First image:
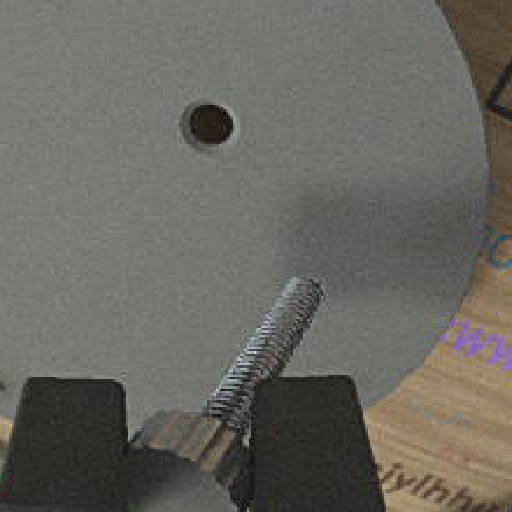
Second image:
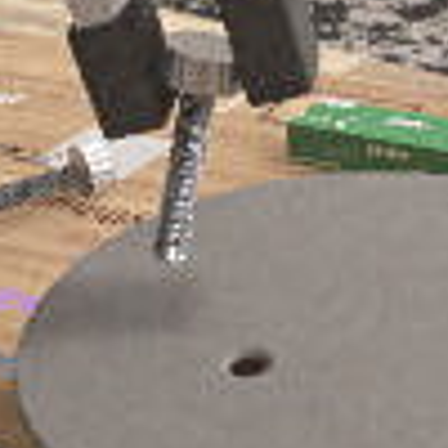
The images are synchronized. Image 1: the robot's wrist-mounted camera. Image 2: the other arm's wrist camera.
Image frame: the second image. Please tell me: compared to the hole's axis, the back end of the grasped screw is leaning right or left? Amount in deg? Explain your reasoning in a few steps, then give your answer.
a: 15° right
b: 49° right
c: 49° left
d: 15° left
Leading end at [168, 254]
30 mm back along its center line: [198, 94]
If it were straight, that would be at [149, 91]
The difference has a component of 47.8 px right
At about 6.2 px/mm, that's 47.8 / 6.2 = 7.7 mm
Its back end leans asin(7.7 / 30) = 15° that way, so its leading end points left
=> a

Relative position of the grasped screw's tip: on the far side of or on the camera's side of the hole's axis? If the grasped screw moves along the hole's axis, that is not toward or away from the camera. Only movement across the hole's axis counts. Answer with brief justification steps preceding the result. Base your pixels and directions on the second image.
The second image: leading end at [168, 254], hole at [247, 362]
The first image: leading end at [307, 291], hole at [209, 127]
Let g be the gap along the axis, d the offset away from the second image's camera, and s the offset to the right in the second image
s ≈ -11.2 mm
In the second image it looks 19.5 mm out along the axis: 0.84 g + 0.55 d + 0.02 s = 19.5
In the first image it looks 21.5 mm across the axis (right is positive): 0.55 d - 0.84 s = 21.5
Solving: g = 9.1 mm, d = 22.0 mm
=> Far side
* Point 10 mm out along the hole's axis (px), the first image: [195, 159]
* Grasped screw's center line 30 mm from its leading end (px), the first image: [211, 441]
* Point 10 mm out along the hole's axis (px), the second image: [242, 308]
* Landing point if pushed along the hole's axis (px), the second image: [173, 299]
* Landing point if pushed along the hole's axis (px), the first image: [312, 256]
